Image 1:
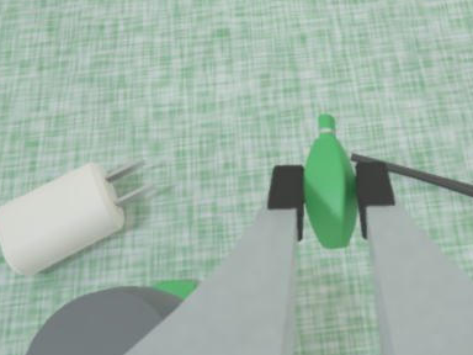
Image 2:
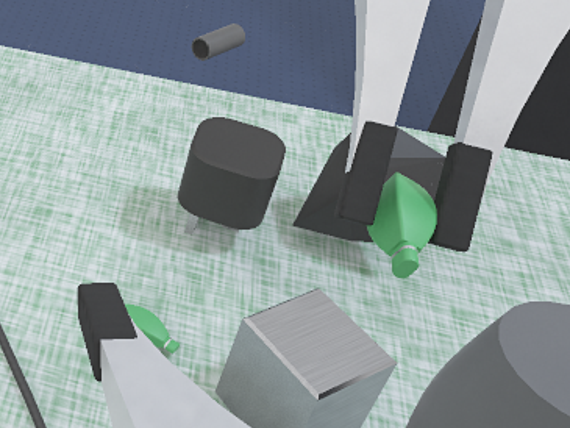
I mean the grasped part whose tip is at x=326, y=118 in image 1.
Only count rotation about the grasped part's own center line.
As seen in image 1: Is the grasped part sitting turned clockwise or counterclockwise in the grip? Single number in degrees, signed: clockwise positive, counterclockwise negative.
-18

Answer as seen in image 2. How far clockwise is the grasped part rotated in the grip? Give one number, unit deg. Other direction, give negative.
18

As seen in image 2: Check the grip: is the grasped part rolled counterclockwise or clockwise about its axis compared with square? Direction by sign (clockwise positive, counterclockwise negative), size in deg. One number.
18

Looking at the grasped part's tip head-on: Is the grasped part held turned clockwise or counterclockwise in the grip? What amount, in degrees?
clockwise, 18°
